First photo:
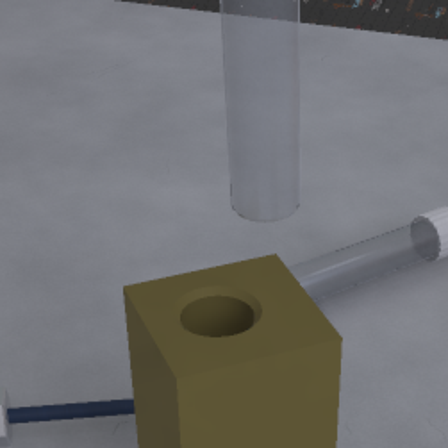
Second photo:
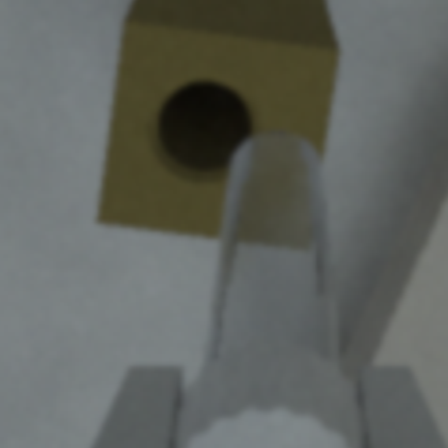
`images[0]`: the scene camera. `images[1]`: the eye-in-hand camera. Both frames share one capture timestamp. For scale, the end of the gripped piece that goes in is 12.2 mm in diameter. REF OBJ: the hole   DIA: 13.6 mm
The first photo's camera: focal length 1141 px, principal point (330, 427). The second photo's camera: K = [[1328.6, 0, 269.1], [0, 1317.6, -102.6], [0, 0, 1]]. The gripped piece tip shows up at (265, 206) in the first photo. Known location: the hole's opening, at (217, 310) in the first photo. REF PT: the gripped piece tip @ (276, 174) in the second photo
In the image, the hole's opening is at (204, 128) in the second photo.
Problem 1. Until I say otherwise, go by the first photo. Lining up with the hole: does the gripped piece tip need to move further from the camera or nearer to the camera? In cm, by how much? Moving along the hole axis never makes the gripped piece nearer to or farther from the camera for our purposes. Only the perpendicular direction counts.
nearer, 0.45 cm
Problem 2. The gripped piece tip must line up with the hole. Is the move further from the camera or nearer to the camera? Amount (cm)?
nearer, 0.45 cm
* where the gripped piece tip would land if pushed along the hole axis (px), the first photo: (265, 296)
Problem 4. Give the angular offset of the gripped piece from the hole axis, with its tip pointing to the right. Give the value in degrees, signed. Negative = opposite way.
1
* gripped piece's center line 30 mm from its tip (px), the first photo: (260, 38)
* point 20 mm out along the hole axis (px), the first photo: (214, 213)
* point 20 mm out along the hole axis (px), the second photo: (199, 175)
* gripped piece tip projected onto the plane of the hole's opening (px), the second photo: (274, 130)
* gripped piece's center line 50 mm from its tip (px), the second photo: (272, 355)
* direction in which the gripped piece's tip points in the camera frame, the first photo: [-0.01, 0.75, 0.66]
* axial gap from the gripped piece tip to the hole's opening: 1.89 cm
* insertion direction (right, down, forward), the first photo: [-0.04, 0.76, 0.65]
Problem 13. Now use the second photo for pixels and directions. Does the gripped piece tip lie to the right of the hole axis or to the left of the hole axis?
right
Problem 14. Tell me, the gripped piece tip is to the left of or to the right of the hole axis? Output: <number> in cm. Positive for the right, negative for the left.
0.99
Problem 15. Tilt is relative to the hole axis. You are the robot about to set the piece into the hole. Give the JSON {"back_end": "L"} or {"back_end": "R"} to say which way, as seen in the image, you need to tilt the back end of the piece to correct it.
{"back_end": "R"}
